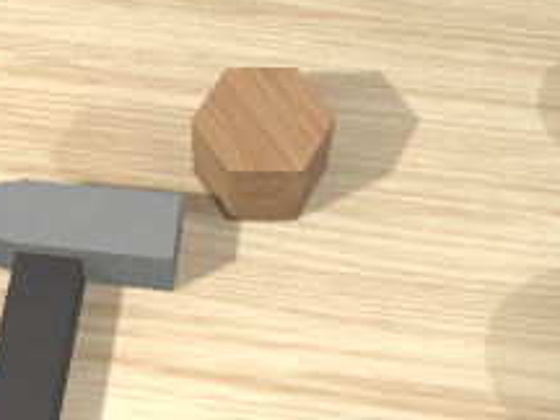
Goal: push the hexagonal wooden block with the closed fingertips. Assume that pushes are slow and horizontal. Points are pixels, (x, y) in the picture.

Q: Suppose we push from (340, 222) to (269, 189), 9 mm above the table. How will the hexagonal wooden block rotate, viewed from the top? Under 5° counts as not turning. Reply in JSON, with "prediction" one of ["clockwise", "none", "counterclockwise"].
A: {"prediction": "clockwise"}
